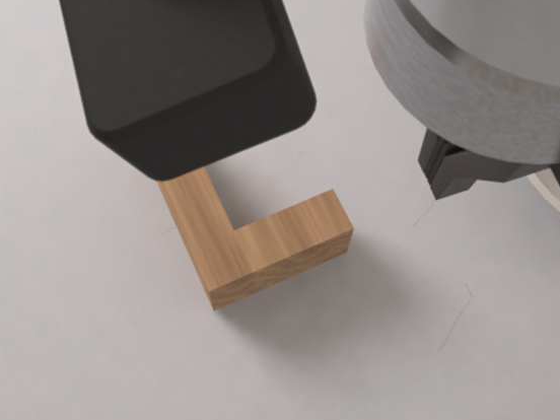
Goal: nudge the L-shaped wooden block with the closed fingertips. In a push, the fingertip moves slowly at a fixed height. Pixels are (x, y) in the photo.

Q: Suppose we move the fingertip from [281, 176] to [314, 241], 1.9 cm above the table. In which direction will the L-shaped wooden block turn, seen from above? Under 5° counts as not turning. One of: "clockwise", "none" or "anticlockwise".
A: clockwise

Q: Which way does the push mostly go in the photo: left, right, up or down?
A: down
